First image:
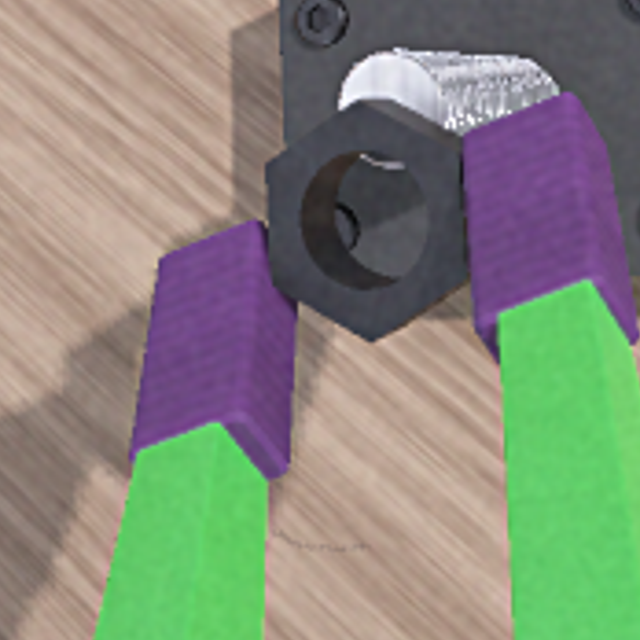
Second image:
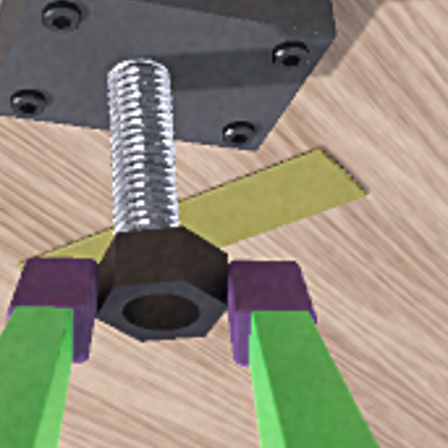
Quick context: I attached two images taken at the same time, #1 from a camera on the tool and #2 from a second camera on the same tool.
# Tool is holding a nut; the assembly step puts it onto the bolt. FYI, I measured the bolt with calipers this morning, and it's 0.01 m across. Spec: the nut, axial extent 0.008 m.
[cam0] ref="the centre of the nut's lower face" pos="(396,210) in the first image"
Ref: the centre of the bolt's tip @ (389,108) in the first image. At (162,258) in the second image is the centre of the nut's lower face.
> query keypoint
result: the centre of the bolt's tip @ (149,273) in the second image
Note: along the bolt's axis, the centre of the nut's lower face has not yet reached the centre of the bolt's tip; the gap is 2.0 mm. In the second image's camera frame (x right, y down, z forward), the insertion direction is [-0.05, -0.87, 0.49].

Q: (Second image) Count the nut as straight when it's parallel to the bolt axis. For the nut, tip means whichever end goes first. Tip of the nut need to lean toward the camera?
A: Yes

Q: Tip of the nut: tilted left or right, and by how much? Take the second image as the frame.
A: Right by 4°

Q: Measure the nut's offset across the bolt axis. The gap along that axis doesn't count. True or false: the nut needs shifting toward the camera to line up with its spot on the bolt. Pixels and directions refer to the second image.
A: False

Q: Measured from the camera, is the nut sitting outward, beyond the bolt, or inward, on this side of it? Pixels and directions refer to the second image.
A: Inward

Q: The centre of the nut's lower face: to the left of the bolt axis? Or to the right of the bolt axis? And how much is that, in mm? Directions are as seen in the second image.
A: right, 1.9 mm
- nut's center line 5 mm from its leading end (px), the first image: (377,215)
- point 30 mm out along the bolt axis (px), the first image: (227,112)
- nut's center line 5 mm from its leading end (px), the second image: (161,289)
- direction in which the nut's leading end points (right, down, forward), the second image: [0.01, -0.85, 0.52]
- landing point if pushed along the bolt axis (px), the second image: (161,245)
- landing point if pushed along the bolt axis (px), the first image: (404,209)

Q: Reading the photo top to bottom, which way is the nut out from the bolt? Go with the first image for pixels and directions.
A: Toward the bottom

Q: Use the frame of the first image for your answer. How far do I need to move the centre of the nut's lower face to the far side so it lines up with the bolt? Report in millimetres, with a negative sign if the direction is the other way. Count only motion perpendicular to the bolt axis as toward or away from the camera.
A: 0.5

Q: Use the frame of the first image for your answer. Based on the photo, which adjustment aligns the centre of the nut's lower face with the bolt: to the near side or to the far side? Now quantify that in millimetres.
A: far side, 0.5 mm
